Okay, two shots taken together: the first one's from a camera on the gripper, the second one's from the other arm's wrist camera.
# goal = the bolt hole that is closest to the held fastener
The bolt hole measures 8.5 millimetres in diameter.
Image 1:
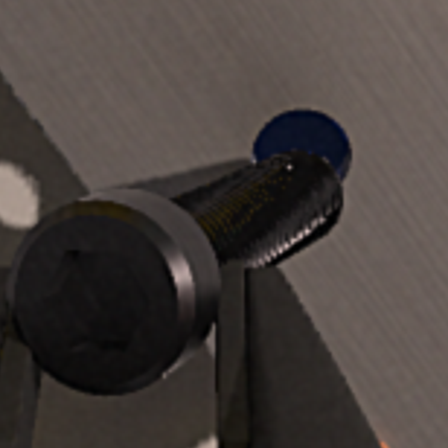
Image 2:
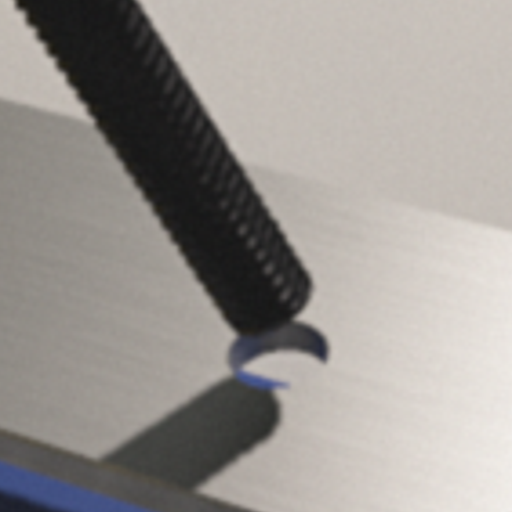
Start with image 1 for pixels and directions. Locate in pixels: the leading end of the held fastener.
[299, 195]
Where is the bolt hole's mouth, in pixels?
[301, 156]
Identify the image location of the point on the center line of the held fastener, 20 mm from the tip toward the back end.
[229, 232]
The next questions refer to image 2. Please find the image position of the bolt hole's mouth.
[278, 353]
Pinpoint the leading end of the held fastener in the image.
[272, 305]
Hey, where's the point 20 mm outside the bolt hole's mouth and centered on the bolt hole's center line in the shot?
[253, 160]
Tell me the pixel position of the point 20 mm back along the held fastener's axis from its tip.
[148, 114]
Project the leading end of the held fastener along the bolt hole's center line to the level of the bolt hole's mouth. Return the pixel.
[279, 362]
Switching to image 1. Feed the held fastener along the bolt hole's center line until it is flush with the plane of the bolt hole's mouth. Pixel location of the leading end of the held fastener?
[296, 168]
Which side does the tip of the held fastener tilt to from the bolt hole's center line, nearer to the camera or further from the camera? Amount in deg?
15.8 degrees further
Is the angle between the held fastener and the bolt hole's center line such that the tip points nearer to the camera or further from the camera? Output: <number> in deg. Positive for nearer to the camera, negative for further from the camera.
-15.8
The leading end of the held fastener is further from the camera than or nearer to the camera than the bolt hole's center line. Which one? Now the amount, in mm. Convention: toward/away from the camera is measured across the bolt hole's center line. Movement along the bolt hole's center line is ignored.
1 mm further
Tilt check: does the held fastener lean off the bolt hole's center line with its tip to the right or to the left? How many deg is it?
15.7 degrees right
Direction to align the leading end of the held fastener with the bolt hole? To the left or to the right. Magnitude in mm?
1 mm right
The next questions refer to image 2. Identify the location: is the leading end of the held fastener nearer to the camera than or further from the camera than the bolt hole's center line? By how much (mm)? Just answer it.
1 mm nearer
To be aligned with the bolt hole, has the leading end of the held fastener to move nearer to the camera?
No
